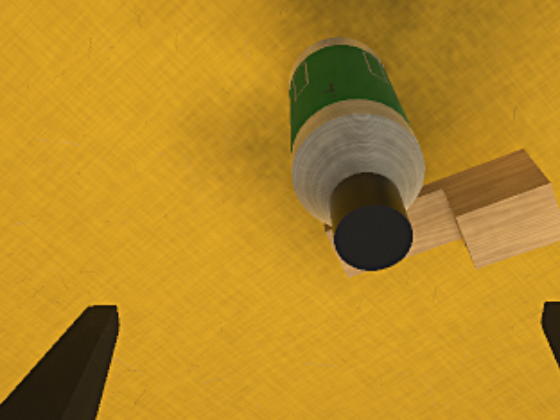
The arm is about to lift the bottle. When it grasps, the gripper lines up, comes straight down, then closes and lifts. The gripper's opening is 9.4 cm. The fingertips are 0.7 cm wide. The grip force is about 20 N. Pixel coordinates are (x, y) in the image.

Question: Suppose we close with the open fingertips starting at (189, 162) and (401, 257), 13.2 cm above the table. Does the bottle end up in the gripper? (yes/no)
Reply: no
